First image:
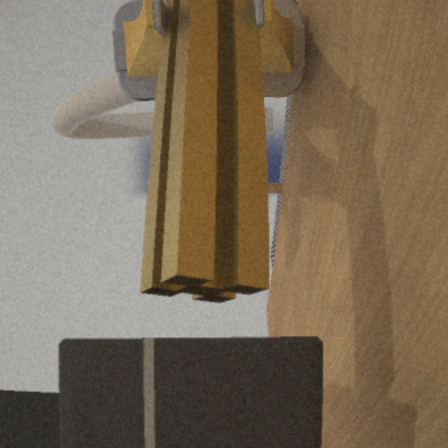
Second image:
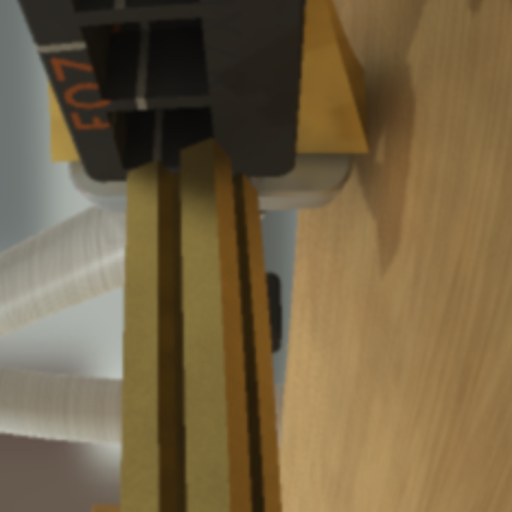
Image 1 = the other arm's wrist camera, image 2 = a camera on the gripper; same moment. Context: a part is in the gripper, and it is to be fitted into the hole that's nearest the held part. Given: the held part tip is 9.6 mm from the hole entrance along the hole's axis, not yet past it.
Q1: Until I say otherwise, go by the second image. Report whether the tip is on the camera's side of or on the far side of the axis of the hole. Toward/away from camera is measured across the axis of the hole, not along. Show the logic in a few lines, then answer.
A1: The second image: tip at (194, 181), hole at (164, 139)
The first image: tip at (201, 291), hole at (171, 338)
Let g be the gap along the axis, d the offset away from the second image's camera, and s the offset to the right in the second image
s ≈ 6.7 mm
In the second image it looks 8.5 mm out along the axis: 0.8 g + 0.6 d - 0.02 s = 8.5
In the first image it looks 9.6 mm out along the axis: 1.0 g = 9.6
Solving: g = 9.6 mm, d = 1.6 mm
=> far side
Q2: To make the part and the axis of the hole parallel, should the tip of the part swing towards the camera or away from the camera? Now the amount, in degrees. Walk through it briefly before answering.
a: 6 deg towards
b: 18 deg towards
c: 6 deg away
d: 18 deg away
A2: If it were straight, the part would be seen about 57° from end-on
It's seen about 51° from end-on
Its rear end leans 57 - 51 = 6° towards the camera, so its tip points away from the camera
=> a
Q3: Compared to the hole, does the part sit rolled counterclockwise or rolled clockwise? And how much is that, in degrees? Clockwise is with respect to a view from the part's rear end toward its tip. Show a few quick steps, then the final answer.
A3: Across its tip, its midline runs from (154, 196) to (236, 165)
Matched to the hole, that would run from (146, 184) to (241, 178)
So it's rolled about 26° counterclockwise
=> 26 deg counterclockwise
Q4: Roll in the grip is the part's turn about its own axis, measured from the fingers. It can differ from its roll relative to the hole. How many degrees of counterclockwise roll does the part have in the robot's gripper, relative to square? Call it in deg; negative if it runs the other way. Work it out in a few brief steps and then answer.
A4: Across its tip, its midline runs from (154, 196) to (236, 165)
Square in the fingers, that would run from (146, 182) to (241, 180)
So it's rolled about 29° counterclockwise
=> 29
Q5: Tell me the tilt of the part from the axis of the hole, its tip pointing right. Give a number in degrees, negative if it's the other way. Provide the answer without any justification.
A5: -2
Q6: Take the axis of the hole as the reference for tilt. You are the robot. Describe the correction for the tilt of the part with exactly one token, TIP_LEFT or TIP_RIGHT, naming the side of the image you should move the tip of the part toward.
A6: TIP_RIGHT
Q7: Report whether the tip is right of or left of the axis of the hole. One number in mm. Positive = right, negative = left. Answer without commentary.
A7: 6.7
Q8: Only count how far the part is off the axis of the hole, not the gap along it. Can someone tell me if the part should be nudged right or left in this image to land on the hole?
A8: It should be nudged left.
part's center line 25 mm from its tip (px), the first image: (204, 181)
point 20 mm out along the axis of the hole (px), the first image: (170, 244)
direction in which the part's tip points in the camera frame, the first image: [-0.04, 0.99, -0.14]
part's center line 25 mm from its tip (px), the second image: (197, 283)
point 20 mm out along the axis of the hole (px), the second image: (160, 219)
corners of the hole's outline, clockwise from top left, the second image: (105, 111), (210, 106), (216, 165), (123, 169)
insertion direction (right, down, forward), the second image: [0.02, -0.95, 0.31]
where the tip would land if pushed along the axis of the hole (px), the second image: (194, 144)
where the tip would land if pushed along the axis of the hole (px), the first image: (201, 337)
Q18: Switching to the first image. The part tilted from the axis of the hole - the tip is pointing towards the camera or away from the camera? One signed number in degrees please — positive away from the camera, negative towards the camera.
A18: -5
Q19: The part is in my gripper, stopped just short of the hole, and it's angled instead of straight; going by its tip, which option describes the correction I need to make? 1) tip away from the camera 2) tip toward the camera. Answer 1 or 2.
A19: 1
